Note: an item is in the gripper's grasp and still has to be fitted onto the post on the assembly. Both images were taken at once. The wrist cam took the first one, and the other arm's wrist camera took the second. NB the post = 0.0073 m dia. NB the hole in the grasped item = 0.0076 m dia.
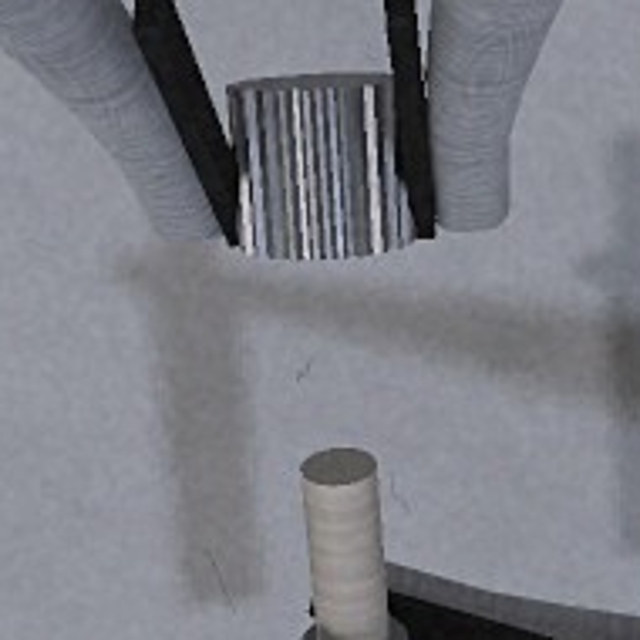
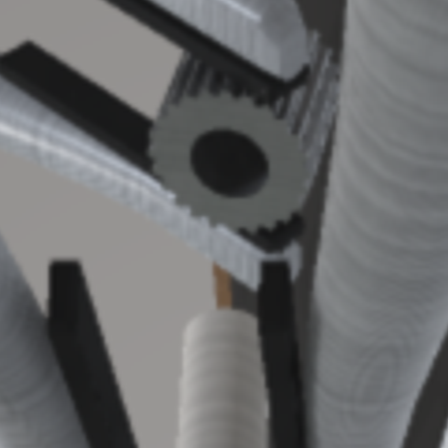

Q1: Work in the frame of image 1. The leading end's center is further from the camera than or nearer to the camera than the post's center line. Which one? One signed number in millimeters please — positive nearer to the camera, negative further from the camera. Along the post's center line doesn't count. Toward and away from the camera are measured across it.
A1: 0.5

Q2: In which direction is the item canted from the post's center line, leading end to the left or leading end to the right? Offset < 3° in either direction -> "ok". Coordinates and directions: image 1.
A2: ok

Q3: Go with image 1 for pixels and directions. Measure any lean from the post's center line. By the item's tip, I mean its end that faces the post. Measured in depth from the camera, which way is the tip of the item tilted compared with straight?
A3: Toward the camera

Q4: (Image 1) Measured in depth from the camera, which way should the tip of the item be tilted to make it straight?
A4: Away from the camera
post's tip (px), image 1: (338, 466)
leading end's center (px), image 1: (327, 243)
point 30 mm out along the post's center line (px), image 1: (311, 163)
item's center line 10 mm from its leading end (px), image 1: (320, 128)
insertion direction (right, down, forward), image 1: [0.04, 0.88, 0.47]
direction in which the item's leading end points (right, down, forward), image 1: [0.04, 0.96, 0.28]
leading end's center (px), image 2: (229, 164)
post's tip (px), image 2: (226, 341)
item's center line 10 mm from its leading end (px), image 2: (253, 99)
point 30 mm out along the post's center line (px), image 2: (236, 123)
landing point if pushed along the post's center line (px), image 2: (221, 333)
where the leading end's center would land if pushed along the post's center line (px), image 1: (346, 468)

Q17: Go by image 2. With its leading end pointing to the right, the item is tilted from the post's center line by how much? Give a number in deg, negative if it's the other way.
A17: -11

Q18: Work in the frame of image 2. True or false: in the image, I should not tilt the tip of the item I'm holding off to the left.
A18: True
